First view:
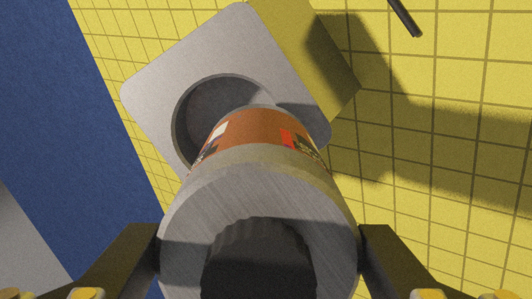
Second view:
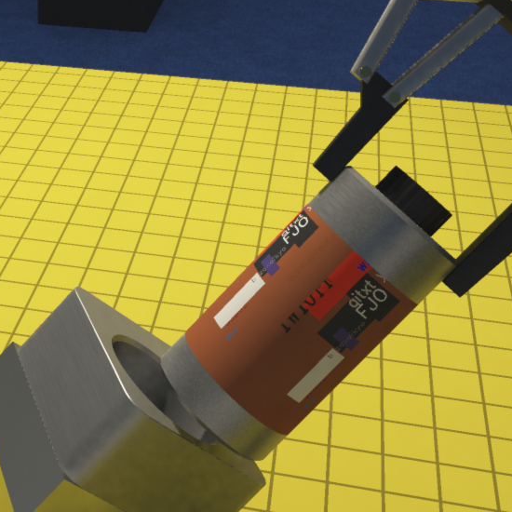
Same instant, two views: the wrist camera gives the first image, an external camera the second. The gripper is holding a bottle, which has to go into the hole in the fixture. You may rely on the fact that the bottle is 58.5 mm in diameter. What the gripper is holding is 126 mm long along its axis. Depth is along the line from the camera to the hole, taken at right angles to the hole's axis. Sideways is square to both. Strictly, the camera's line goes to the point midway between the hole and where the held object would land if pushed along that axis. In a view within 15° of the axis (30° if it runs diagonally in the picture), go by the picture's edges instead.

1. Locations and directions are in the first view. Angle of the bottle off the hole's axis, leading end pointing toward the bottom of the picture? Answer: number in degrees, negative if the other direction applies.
0

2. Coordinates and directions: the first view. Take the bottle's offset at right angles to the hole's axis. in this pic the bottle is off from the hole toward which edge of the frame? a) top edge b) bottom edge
b

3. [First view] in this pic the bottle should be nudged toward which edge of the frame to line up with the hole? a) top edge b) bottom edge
a
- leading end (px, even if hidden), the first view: (259,156)
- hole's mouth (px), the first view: (228,131)
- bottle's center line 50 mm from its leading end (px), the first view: (259,187)
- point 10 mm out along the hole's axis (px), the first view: (226,135)
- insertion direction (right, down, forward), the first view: [-0.01, -0.24, 0.97]
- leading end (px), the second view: (209,409)
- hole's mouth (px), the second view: (166,387)
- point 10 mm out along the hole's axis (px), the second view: (182,371)
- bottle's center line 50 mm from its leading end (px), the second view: (291,325)
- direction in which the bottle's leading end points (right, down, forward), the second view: [-0.66, 0.74, 0.17]
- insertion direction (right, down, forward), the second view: [-0.66, 0.74, 0.17]
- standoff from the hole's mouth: 9 mm
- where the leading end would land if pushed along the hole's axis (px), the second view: (194,424)
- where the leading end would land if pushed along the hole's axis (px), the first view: (259,152)
